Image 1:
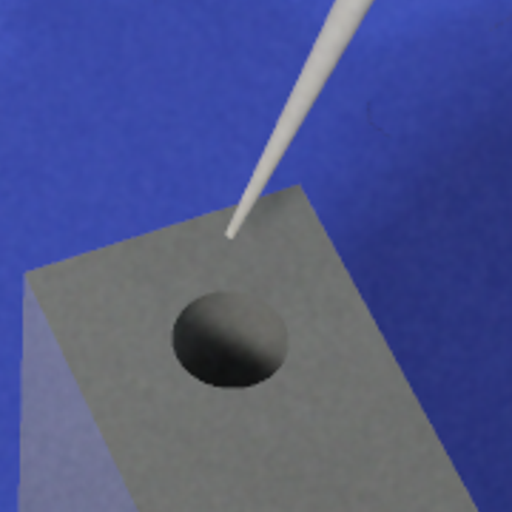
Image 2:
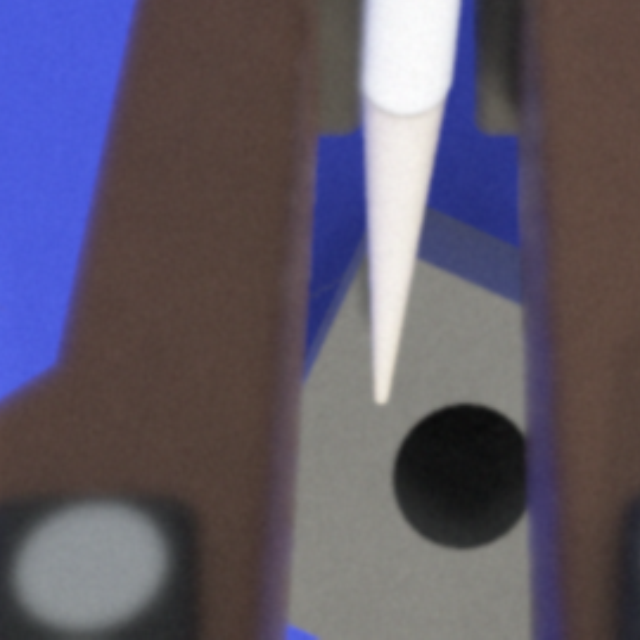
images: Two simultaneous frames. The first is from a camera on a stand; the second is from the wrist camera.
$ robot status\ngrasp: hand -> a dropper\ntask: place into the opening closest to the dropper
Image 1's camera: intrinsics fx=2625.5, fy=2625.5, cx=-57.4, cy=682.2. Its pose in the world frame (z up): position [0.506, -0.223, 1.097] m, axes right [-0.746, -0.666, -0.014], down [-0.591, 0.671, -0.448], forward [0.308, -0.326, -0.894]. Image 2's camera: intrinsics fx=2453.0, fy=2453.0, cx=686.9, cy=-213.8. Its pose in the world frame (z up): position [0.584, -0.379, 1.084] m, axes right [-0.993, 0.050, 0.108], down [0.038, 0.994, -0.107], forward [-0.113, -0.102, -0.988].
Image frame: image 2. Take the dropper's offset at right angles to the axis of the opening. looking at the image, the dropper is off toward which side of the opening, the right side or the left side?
the left side

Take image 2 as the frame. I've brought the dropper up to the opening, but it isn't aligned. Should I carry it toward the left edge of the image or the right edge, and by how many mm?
The right edge, 6.5 mm

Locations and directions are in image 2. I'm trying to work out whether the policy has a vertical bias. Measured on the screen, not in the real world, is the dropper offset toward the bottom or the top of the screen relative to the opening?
Top

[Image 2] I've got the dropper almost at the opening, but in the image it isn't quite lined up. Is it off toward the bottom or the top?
top

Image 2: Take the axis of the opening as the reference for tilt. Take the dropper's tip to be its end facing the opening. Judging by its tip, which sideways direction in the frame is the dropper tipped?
Left

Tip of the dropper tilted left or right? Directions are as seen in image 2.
Left

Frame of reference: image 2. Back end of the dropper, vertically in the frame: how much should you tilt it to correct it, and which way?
28°, down

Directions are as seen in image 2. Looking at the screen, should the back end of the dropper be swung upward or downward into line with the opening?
downward
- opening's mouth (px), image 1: (230, 339)
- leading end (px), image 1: (230, 235)
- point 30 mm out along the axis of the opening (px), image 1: (259, 142)
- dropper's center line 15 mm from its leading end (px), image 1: (297, 107)
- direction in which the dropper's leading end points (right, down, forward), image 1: [-0.35, 0.68, 0.65]
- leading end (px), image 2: (381, 396)
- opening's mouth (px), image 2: (464, 476)
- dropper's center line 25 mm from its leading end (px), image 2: (391, 264)
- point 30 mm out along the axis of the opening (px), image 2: (472, 553)
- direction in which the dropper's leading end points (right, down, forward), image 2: [-0.13, 0.57, 0.81]
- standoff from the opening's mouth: 3.9 mm
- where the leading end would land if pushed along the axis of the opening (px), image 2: (382, 389)
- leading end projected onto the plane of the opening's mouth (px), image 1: (226, 259)

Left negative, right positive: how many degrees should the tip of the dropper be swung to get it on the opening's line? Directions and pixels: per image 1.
18°

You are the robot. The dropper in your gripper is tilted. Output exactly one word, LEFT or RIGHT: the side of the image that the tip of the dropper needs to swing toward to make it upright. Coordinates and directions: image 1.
RIGHT

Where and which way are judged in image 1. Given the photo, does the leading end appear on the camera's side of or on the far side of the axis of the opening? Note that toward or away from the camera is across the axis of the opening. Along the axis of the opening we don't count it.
far side

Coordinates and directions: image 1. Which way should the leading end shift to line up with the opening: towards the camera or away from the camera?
towards
